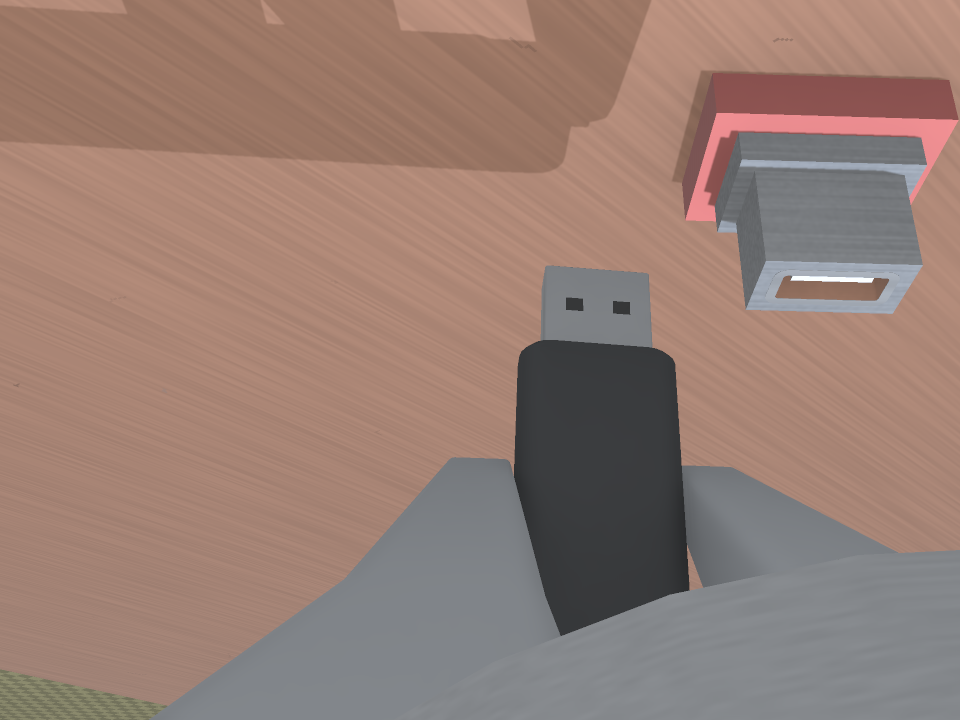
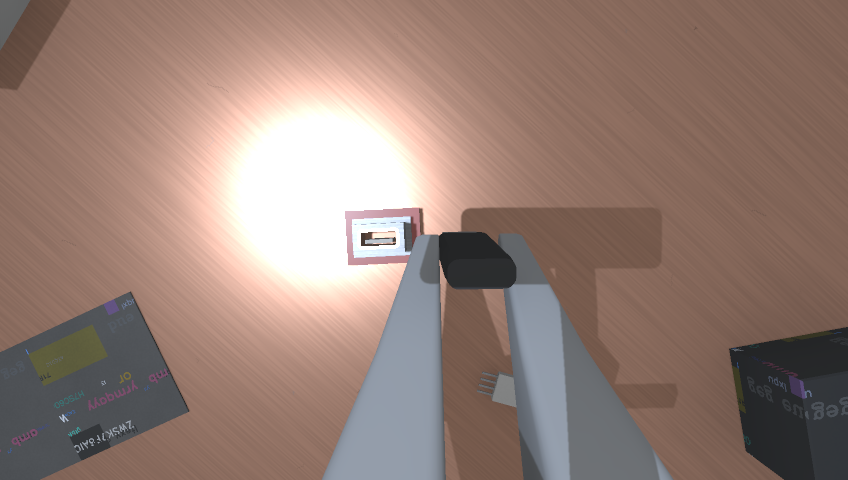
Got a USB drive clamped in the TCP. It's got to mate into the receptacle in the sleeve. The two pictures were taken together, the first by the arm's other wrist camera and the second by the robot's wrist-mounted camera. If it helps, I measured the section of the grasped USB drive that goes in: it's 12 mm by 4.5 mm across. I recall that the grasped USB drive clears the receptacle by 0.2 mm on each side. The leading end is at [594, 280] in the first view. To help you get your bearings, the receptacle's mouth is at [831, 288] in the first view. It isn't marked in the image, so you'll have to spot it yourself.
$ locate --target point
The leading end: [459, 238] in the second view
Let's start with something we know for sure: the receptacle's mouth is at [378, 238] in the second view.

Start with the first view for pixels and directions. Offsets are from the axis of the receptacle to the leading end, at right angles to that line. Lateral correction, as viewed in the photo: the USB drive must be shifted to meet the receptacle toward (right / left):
Right
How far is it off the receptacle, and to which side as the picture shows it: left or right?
27.0 mm to the left
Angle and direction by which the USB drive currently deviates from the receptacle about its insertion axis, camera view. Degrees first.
2° clockwise
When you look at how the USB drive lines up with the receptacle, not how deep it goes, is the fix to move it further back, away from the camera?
Yes
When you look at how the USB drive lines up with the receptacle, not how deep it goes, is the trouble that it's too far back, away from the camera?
No
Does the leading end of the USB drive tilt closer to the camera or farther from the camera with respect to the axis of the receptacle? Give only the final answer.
farther
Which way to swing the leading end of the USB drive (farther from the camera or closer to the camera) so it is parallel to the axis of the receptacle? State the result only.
closer
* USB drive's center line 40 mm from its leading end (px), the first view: [599, 596]
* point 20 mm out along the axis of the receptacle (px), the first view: [855, 441]
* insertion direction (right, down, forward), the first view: [0.02, -0.87, 0.49]
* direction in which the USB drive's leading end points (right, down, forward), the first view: [0.05, -0.81, 0.59]
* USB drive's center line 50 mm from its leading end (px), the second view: [480, 271]
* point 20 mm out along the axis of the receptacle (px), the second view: [371, 241]
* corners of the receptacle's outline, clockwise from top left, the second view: [360, 232], [395, 230], [396, 244], [361, 246]
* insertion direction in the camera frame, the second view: [0.01, -0.05, 1.00]
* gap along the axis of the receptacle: 0.6 mm
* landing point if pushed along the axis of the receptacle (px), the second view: [459, 237]
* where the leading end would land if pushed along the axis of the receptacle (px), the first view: [594, 276]
